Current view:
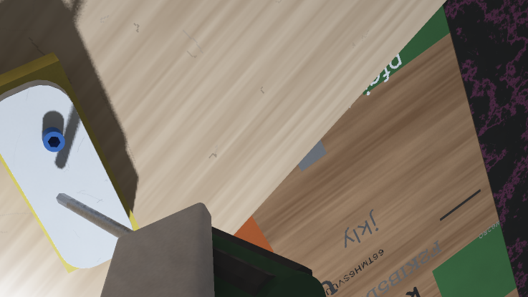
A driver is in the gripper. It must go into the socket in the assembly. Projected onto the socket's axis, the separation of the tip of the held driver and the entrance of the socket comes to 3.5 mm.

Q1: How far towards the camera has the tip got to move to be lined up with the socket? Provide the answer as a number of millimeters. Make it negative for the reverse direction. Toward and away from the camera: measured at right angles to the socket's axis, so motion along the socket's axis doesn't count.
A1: 19.7
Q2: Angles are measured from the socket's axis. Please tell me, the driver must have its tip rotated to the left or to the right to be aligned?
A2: To the right.
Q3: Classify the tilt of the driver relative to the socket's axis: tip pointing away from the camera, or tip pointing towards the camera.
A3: away
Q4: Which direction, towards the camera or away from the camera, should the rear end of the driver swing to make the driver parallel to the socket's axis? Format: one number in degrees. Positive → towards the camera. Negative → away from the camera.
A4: -4
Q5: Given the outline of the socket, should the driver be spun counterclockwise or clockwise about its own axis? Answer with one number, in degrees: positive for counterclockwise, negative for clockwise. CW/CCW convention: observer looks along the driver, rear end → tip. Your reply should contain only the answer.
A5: 3
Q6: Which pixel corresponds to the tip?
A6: [61, 198]
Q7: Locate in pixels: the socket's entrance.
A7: [54, 141]
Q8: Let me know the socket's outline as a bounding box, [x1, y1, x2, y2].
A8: [48, 136, 60, 147]
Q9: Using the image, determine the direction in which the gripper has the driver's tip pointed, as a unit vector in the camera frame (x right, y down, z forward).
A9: [-0.59, -0.24, 0.77]
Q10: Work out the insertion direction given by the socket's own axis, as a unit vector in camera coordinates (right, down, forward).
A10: [-0.33, -0.41, 0.85]
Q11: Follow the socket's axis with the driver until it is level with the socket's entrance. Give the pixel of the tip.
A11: [59, 194]
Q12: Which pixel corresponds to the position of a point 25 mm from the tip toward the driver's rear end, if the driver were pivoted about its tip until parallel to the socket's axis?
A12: [70, 227]
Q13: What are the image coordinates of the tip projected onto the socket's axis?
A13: [55, 144]
